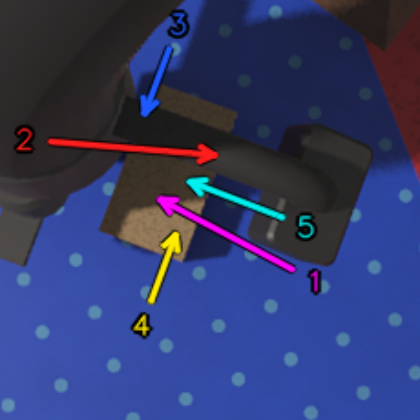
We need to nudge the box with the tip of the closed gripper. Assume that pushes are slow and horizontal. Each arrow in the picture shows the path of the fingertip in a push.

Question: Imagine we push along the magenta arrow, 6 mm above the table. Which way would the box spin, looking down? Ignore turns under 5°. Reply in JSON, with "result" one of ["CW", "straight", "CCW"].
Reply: {"result": "CW"}
